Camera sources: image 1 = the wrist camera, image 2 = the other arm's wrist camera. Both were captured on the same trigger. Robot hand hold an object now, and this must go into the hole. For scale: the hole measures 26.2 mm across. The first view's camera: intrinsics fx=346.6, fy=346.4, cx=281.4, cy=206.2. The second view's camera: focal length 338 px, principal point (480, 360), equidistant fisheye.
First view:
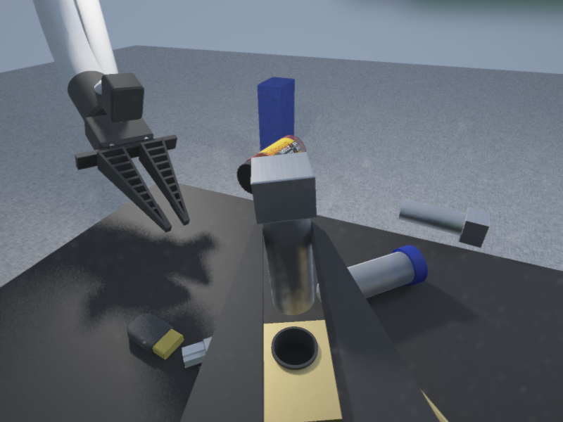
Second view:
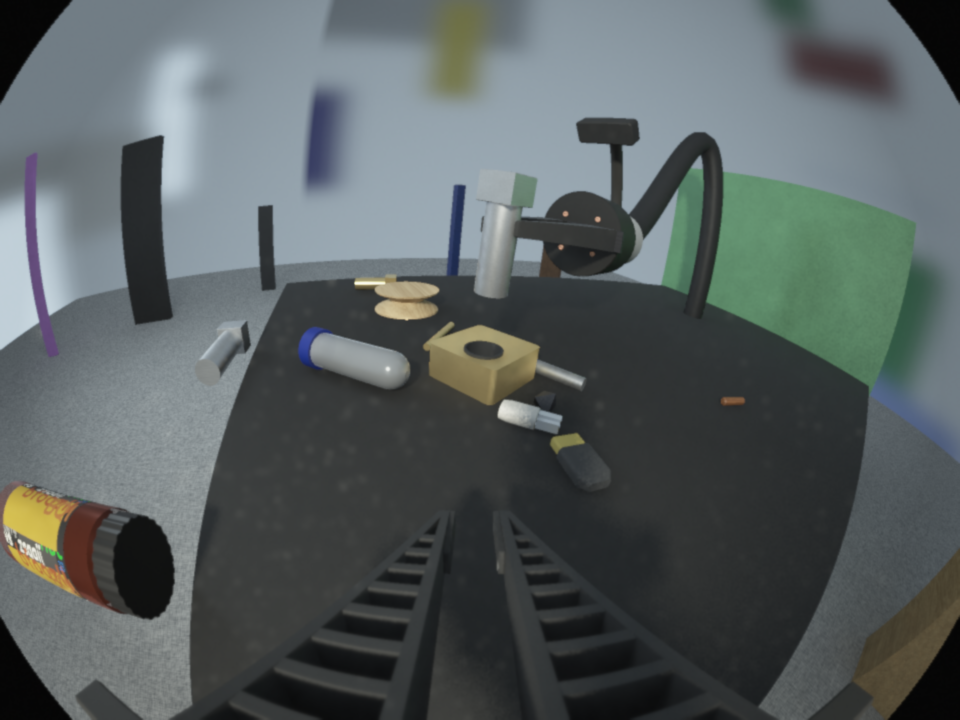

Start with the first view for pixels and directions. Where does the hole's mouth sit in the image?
(294, 345)
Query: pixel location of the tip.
(293, 298)
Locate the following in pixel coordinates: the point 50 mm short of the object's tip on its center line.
(286, 225)
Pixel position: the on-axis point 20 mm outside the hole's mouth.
(294, 325)
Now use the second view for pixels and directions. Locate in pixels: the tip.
(490, 292)
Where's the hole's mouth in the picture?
(483, 348)
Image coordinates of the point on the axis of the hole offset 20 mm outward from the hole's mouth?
(486, 322)
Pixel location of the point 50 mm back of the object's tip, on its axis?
(502, 220)
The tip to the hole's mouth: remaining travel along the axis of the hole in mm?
42.6 mm
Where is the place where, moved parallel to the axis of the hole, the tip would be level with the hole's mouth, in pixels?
(484, 348)
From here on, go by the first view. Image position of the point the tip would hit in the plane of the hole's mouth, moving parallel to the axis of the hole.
(292, 345)
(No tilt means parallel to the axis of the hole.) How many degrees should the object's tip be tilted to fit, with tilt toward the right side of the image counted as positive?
-4°
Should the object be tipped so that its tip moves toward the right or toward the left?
Its tip should move toward the left.
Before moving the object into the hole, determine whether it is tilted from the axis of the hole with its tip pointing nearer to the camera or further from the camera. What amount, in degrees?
nearer, 1°
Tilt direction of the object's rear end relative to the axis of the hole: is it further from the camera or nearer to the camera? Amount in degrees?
further, 1°
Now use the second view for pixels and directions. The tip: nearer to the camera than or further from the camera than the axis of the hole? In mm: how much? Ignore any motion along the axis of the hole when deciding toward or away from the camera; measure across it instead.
nearer, 0.9 mm
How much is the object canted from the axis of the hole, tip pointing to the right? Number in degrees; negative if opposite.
-2
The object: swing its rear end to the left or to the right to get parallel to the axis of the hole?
left
